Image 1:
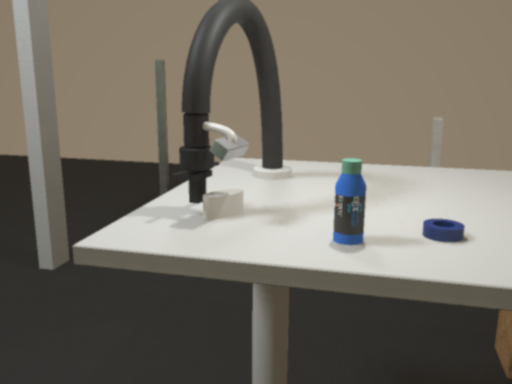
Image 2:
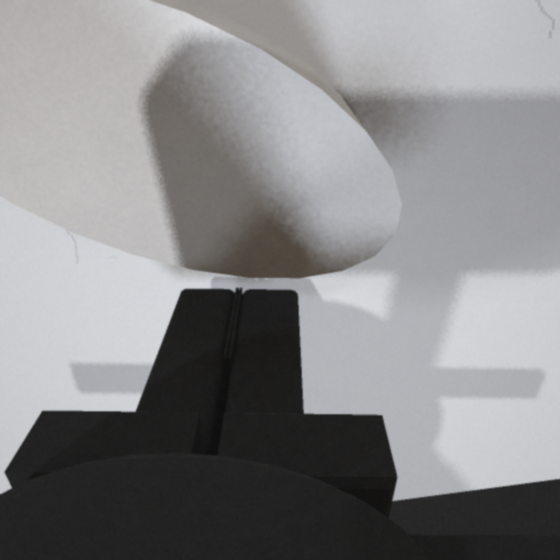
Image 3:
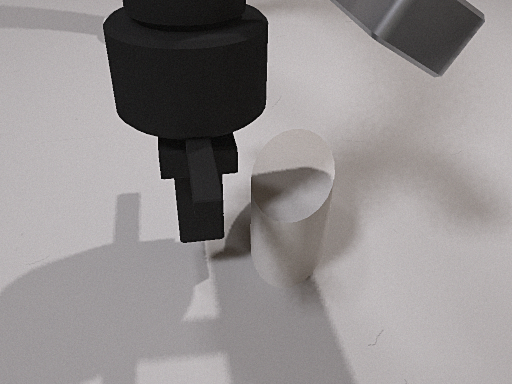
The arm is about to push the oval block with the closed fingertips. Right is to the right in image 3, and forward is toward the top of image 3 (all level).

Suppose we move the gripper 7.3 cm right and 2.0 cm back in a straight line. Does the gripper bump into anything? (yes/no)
yes
